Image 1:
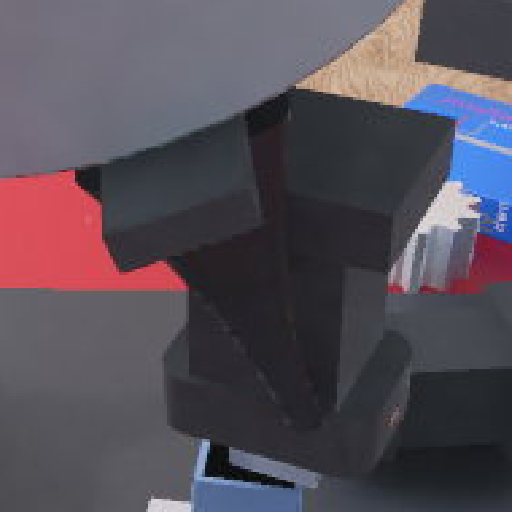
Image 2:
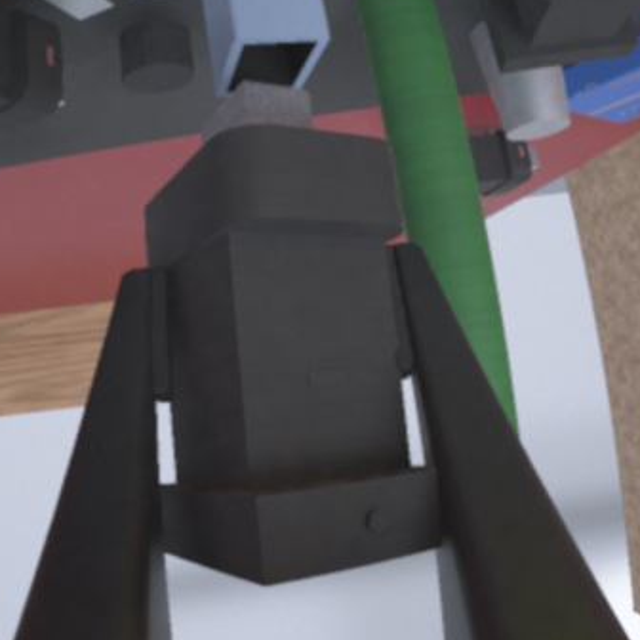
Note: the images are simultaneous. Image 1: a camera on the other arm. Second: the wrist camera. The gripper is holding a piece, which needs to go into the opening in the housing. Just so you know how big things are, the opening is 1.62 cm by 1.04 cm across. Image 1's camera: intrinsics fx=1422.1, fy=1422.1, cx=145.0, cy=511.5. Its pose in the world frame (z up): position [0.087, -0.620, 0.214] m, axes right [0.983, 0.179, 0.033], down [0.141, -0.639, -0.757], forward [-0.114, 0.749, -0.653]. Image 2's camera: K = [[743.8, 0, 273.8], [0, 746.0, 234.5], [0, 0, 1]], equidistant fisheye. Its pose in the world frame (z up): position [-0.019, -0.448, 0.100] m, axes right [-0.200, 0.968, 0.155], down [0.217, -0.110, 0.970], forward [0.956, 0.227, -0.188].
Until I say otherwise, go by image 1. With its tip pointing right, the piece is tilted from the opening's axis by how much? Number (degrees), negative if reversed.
4

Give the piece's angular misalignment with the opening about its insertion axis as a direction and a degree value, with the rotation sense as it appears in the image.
clockwise 16 deg

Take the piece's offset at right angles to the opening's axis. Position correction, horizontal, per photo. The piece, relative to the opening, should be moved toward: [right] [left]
Left

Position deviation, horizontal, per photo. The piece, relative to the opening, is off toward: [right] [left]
Right

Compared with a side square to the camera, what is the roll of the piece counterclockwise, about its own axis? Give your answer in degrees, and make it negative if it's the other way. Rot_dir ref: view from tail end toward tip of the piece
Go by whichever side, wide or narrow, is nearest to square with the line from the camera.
-21

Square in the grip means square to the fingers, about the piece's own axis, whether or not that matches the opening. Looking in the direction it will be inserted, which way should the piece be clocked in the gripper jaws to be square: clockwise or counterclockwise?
Counterclockwise

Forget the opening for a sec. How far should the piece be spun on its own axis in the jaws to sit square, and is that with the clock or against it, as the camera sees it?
28 degrees against the clock

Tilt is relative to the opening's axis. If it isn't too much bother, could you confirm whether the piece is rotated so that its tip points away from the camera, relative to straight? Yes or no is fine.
Yes

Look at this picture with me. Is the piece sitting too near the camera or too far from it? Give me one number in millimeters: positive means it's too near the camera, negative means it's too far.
+2.4 mm

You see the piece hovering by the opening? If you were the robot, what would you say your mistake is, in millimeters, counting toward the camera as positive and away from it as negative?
+2.4 mm
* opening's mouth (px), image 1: [251, 464]
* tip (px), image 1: [283, 459]
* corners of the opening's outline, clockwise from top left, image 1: [210, 440], [300, 452], [294, 488], [202, 476]
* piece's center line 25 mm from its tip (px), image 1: [287, 344]
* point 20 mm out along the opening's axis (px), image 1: [261, 371]
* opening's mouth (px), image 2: [269, 67]
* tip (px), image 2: [252, 107]
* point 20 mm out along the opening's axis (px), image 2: [292, 202]
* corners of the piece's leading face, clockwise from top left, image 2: [244, 80], [305, 89], [259, 131], [202, 124]
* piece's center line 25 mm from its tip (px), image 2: [267, 274]
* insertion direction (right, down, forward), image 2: [-0.15, -0.97, 0.19]
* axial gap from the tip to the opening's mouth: 3.8 mm
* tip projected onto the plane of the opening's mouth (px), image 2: [248, 84]
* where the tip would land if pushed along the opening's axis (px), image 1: [281, 476]

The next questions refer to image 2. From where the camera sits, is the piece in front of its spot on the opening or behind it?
behind

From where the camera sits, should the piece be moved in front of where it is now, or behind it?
in front

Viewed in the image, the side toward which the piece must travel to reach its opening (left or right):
Right

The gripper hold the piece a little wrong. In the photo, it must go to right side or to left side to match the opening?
Right side
